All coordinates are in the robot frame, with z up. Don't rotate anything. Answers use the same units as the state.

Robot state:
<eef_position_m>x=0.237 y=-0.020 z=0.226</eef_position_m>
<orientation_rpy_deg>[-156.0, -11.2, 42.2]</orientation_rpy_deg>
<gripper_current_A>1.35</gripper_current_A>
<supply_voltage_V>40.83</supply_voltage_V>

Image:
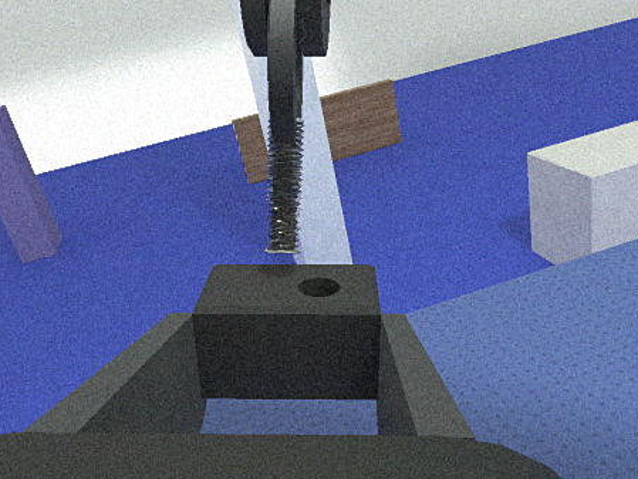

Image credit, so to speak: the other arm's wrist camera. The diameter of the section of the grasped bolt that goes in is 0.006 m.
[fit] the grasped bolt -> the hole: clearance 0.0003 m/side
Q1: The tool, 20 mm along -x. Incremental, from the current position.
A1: x=-0.020 y=0.000 z=0.000
